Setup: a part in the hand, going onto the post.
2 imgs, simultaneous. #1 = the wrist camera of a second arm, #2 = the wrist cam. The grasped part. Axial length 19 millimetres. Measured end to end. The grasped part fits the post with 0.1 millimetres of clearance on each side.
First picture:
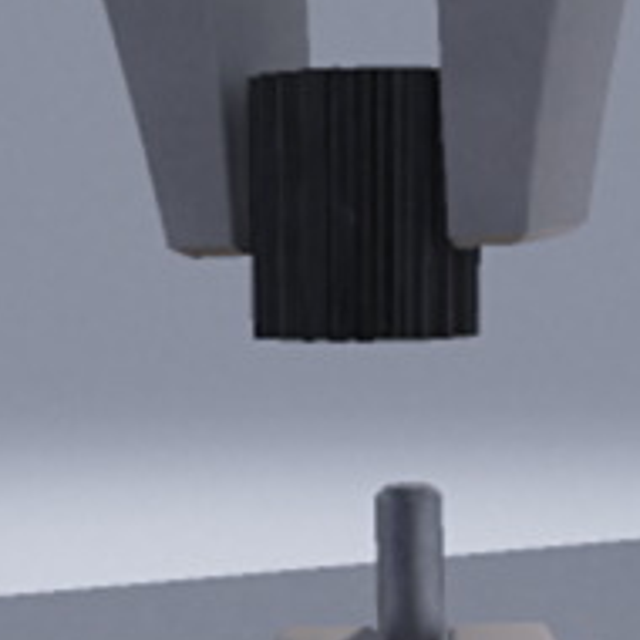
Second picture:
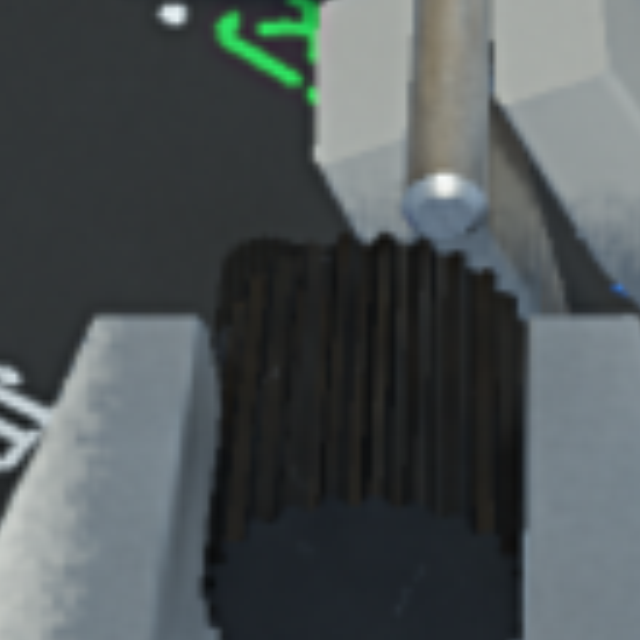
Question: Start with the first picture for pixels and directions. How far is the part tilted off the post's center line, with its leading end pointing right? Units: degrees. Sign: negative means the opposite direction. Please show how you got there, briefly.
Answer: Leading end at [365, 336]
10 mm back along its center line: [365, 199]
If it were straight, that would be at [361, 200]
The difference has a component of 3.3 px right
At about 13.52 px/mm, that's 3.3 / 13.52 = 0.2 mm
Its rear end leans asin(0.2 / 10) = 1° that way, so its leading end points left
Answer: -1

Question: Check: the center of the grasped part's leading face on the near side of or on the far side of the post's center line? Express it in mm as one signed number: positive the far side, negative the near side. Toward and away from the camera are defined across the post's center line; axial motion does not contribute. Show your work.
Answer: The first picture: leading end at [365, 336], post at [408, 485]
The second picture: leading end at [377, 342], post at [443, 216]
Let g be the gap along the axis, d the offset away from the first picture's camera, and s the offset to the right in the first picture
s ≈ -2.9 mm
In the first picture it looks 11.3 mm out along the axis: 0.99 g + 0.15 d = 11.3
In the second picture it looks 7.2 mm out along the axis: 0.68 g - 0.65 d - 0.33 s = 7.2
Solving: g = 11.1 mm, d = 2.0 mm
Answer: 2.0

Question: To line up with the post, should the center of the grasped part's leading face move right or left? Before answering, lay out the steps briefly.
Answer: Leading end at [365, 336], post at [408, 485]
Gap along the axis ≈ 11.1 mm
Pushed straight on, it lands at [369, 482]
Its miss has a component of 38.3 px left
Scale that way ≈ 13.18 px/mm
Offset = 38.3 / 13.18 = 2.9 mm
Answer: right
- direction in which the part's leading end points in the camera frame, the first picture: [0.01, 0.98, 0.21]
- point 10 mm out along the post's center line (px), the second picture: [439, 336]
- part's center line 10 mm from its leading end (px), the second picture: [372, 475]
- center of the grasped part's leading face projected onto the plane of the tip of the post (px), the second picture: [386, 209]
